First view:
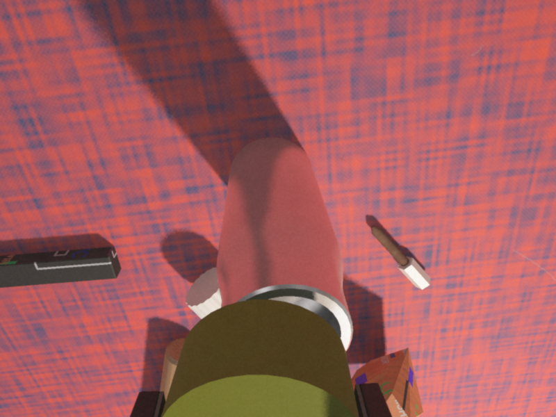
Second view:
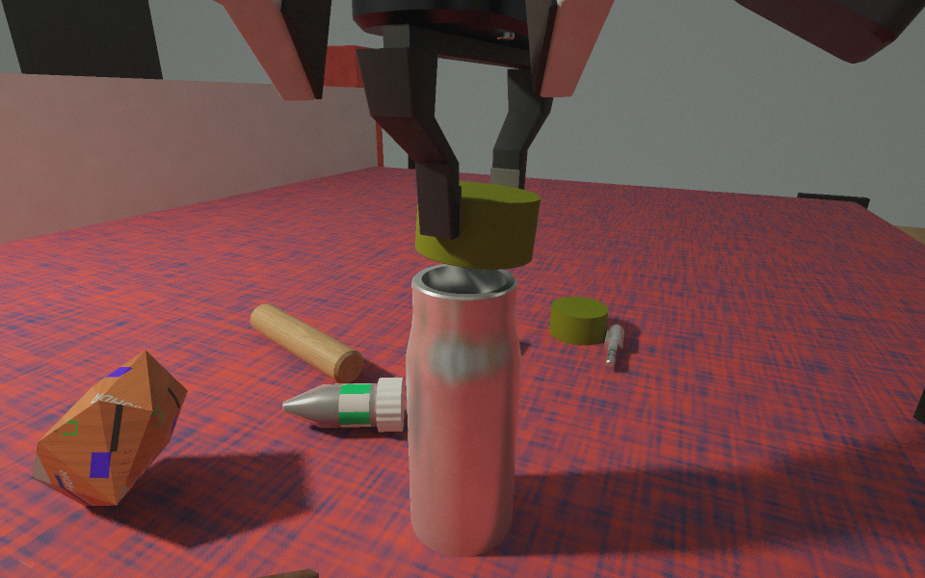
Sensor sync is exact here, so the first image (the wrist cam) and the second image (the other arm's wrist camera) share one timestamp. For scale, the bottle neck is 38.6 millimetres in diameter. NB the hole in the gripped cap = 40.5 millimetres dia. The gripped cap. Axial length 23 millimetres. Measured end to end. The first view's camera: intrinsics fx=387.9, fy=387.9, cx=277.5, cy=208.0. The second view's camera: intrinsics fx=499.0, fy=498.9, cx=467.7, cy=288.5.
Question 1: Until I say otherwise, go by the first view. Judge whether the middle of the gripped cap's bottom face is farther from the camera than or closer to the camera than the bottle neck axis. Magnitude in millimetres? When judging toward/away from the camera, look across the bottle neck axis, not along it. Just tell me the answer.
0 mm

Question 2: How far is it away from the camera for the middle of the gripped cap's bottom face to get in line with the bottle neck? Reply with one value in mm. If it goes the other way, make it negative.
0

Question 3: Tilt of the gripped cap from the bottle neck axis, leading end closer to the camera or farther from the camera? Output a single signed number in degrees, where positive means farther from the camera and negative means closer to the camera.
3

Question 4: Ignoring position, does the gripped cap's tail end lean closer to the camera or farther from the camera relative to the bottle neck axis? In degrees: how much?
Closer, 3 deg

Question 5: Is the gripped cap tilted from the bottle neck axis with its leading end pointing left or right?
Right

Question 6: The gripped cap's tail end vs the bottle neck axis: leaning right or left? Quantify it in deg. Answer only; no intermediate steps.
Left, 3 deg
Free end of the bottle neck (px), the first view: (286, 339)
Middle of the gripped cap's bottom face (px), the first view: (263, 365)
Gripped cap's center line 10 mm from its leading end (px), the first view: (262, 397)
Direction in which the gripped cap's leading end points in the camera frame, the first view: [0.01, -0.43, 0.90]
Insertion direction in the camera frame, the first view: [-0.05, -0.48, 0.88]
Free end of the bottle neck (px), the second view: (464, 278)
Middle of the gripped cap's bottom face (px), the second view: (473, 251)
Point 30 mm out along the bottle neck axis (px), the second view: (465, 196)
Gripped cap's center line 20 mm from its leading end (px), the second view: (479, 197)
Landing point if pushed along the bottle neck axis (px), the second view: (473, 273)
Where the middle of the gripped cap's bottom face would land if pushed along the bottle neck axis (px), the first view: (263, 339)

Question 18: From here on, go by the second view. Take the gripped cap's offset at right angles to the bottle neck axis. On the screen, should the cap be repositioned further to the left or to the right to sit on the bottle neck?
It should be repositioned further to the left.

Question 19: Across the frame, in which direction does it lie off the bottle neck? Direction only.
right
